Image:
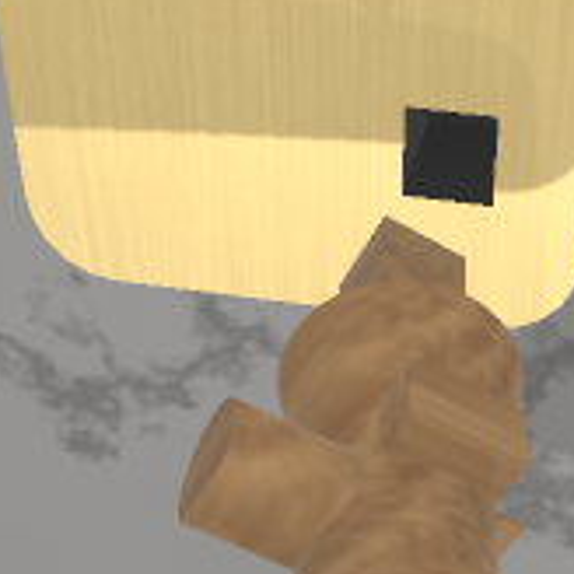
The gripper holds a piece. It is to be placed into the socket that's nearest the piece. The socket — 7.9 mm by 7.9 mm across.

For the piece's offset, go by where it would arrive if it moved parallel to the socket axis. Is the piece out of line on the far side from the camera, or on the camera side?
On the camera side, 1 mm.

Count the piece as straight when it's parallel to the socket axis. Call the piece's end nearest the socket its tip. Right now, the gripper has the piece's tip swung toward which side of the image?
Left

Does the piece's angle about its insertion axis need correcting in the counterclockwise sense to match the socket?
Yes.

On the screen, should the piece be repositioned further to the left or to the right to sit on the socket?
It should be repositioned further to the right.
